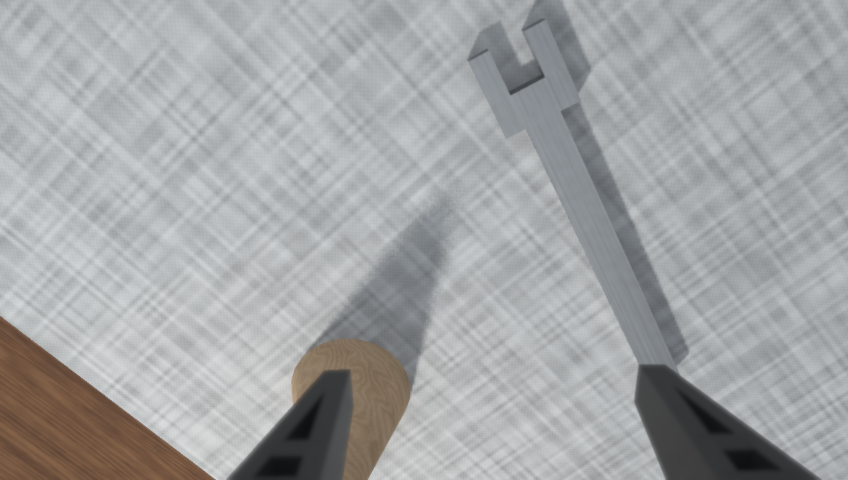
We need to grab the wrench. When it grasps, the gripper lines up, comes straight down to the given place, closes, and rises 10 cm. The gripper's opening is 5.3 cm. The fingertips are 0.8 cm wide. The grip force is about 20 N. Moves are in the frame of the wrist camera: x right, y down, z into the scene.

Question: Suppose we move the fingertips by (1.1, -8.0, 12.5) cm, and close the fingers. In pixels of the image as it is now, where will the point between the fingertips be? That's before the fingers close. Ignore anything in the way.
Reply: (485, 104)

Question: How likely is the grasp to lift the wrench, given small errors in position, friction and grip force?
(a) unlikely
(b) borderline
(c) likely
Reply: a
